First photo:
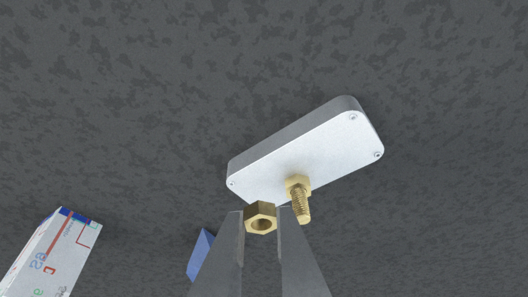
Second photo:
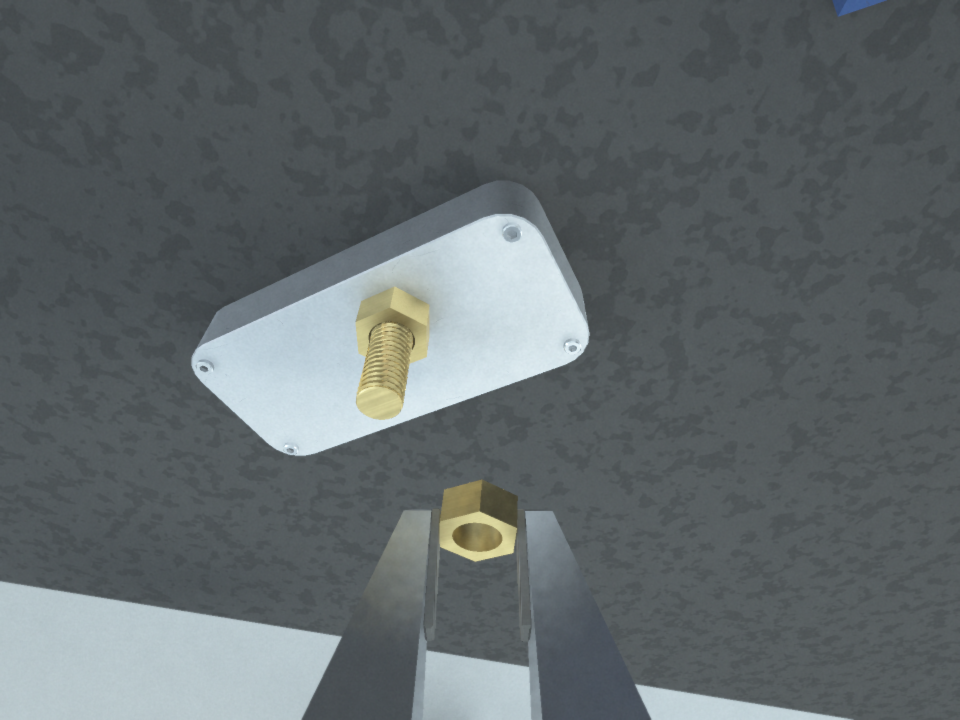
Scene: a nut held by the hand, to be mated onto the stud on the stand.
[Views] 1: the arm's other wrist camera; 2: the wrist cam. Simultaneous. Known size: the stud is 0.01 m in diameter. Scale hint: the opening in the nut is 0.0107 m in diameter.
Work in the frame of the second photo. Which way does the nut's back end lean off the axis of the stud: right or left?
Left
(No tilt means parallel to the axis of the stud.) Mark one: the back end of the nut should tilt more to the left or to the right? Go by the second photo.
right
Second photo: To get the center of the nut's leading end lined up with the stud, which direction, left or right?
Left
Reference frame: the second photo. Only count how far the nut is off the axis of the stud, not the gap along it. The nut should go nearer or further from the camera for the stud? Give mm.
Nearer, 21.3 mm.
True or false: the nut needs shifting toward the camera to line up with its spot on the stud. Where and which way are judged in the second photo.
True
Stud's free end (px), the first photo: (302, 220)
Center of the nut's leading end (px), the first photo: (260, 210)
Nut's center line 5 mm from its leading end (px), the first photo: (261, 218)
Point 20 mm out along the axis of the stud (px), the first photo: (307, 252)
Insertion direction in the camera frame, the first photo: [-0.02, -0.66, 0.75]
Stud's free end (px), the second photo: (379, 404)
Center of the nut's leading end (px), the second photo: (479, 504)
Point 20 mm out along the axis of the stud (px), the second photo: (363, 482)
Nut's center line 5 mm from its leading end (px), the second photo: (478, 523)
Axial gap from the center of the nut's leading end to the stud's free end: 6.9 mm
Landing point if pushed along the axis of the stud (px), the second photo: (480, 479)
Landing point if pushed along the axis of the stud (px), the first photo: (260, 199)
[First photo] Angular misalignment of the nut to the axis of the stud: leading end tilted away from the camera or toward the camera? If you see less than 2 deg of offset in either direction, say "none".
none
